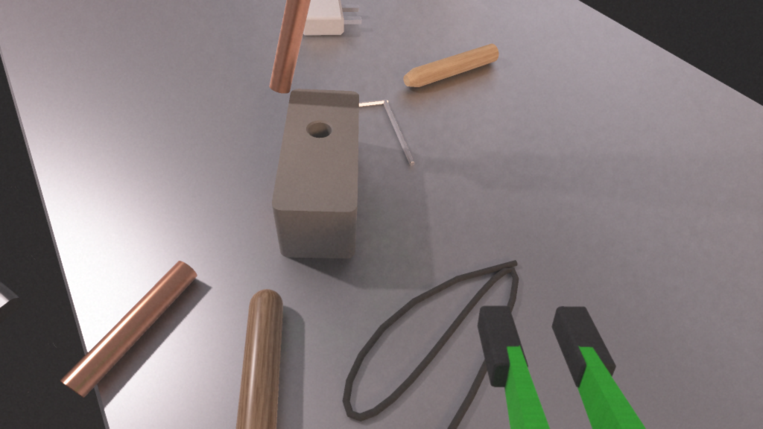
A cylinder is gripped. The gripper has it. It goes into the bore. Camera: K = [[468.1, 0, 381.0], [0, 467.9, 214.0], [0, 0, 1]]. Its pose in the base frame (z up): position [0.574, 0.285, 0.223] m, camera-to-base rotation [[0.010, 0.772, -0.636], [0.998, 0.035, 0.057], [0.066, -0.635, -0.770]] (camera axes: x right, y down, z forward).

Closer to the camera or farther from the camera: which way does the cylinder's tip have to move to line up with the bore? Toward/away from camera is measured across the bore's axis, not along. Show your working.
Leading end at [279, 88], bore at [319, 128]
Gap along the axis ≈ 4.9 mm
Pushed straight in, it lands at [280, 95]
Its miss has a component of 35.6 px farther from the camera
Scale that way ≈ 1.05 px/mm
Offset = 35.6 / 1.05 = 33.9 mm
=> closer
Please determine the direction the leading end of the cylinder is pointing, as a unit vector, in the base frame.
[0.22, -0.26, -0.94]
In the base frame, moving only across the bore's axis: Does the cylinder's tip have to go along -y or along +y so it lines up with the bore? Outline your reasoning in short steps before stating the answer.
Move right ≈ 21.6 mm, along [-0.15, 0.99, 0.00]
Move farther from the camera ≈ -33.9 mm, along [-0.99, -0.15, 0.00]
y: 21.6 × 0.99 + -33.9 × -0.15 = 26.5 mm
=> +y
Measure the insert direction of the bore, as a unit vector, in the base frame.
[0.00, 0.00, -1.00]
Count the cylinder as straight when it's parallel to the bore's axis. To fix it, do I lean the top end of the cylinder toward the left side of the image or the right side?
Left side
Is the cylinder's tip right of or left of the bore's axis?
left
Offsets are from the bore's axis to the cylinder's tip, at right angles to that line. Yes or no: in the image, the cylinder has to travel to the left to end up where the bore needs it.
No
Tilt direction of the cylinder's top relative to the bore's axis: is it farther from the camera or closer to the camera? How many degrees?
farther, 11°
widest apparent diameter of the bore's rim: 24 px
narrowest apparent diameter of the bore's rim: 15 px
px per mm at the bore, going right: 1.7
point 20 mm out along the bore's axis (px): [318, 100]
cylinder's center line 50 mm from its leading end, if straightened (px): [270, 9]
